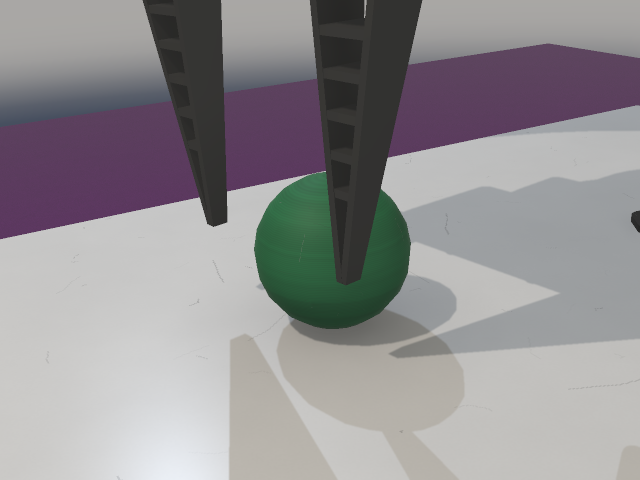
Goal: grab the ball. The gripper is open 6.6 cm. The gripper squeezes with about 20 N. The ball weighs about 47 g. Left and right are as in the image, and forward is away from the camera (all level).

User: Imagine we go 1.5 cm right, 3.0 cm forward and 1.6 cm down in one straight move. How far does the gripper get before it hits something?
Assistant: About 0.7 cm
